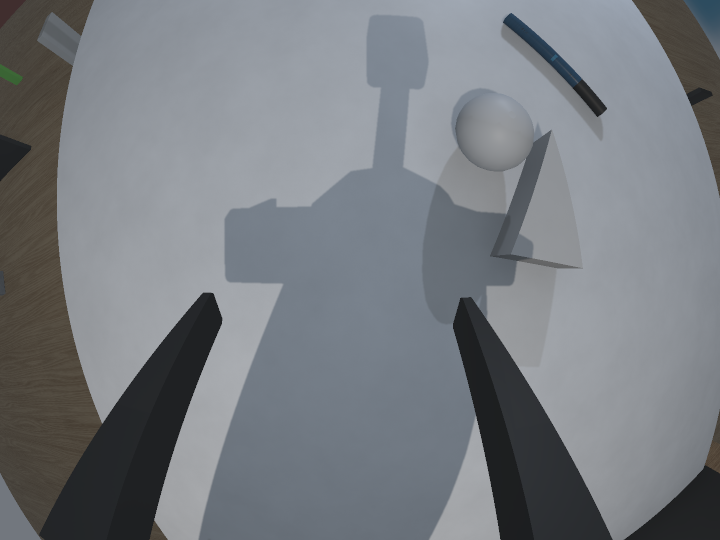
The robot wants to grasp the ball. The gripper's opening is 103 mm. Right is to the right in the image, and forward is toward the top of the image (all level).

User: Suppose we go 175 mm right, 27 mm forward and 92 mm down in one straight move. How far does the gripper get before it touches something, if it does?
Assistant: About 146 mm
